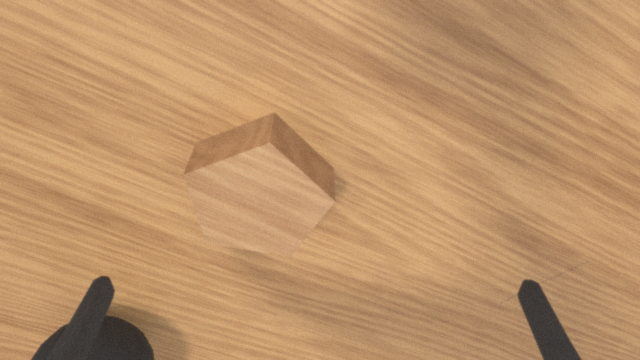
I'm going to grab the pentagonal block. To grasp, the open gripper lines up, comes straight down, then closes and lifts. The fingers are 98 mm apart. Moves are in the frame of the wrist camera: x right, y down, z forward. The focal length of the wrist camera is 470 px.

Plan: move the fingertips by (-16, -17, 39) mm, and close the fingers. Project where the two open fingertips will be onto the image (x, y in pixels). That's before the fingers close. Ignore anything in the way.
(116, 203) and (419, 206)

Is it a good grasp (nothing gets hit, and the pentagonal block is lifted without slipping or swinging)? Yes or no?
Yes
